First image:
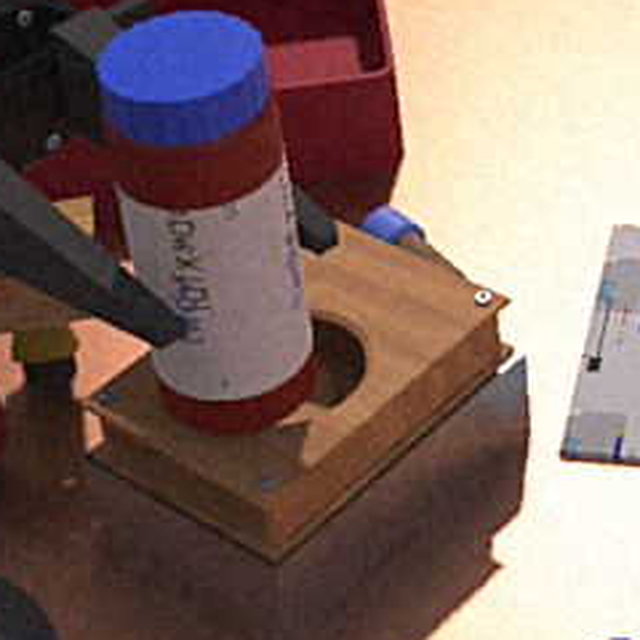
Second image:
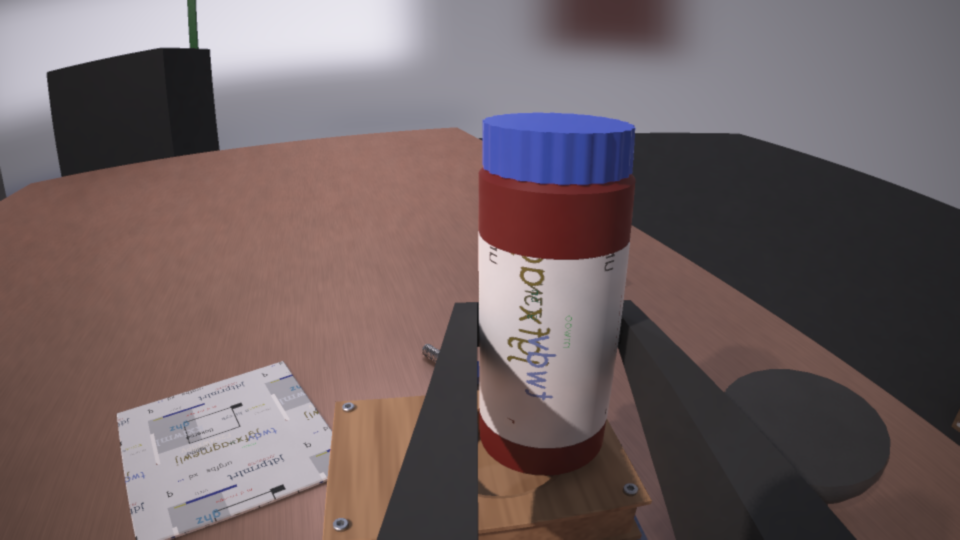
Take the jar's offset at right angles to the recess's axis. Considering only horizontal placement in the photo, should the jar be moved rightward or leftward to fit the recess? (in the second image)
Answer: It should be moved leftward.
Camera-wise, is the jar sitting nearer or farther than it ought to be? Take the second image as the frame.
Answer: farther
